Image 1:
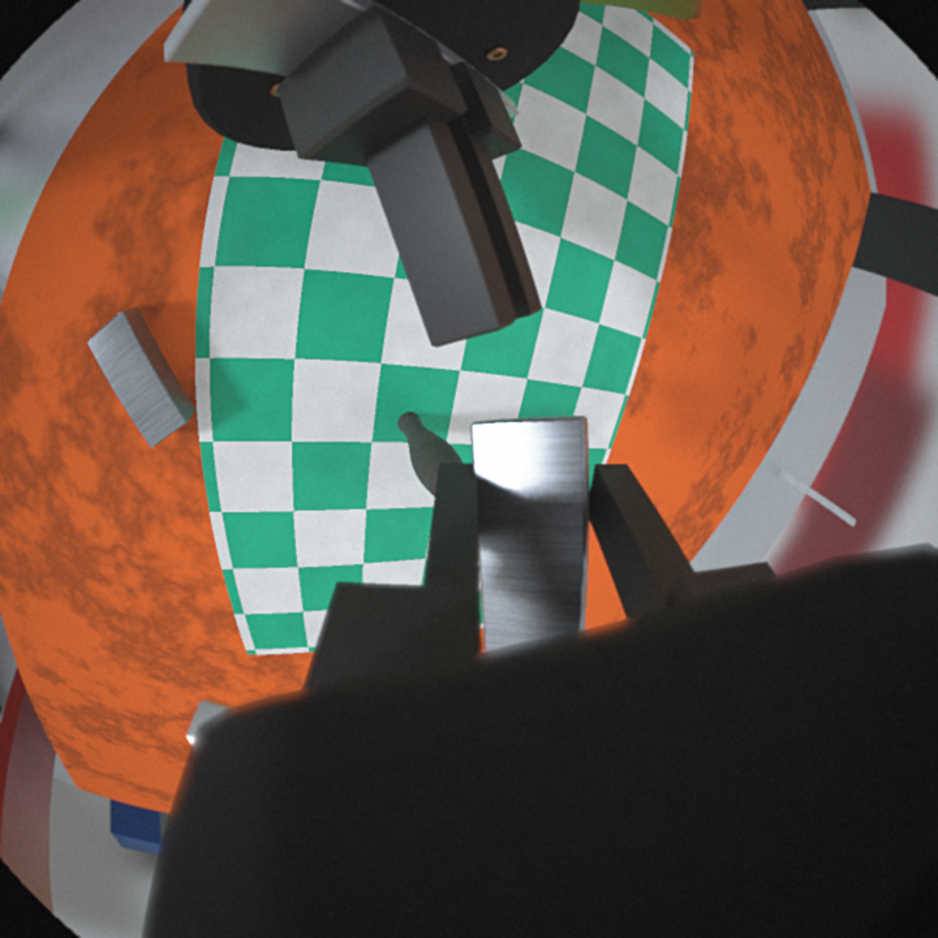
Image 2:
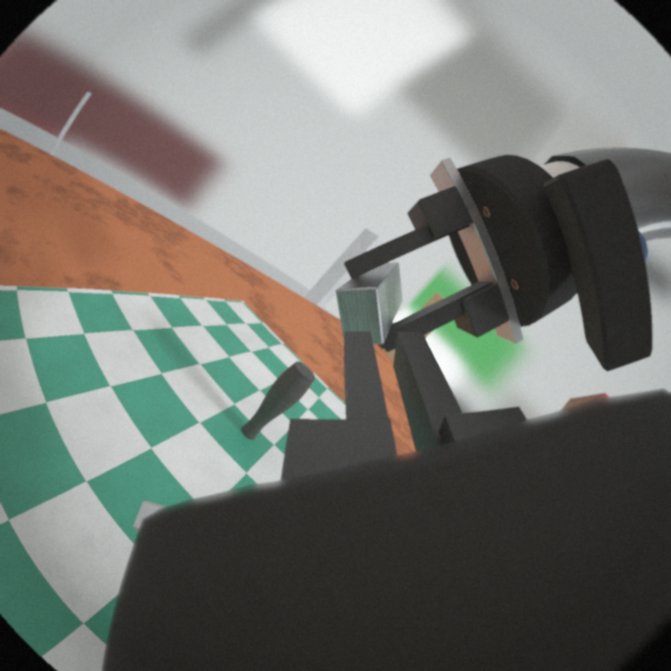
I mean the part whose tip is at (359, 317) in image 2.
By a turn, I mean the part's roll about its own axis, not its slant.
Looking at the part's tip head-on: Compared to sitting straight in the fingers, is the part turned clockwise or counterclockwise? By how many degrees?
Clockwise, 20°

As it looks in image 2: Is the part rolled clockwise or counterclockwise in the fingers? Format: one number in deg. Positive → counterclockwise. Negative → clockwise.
-20

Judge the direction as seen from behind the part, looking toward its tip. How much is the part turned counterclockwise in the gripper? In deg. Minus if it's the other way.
+20

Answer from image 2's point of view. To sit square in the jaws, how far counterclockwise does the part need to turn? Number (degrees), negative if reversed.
+20

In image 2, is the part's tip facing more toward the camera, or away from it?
Toward
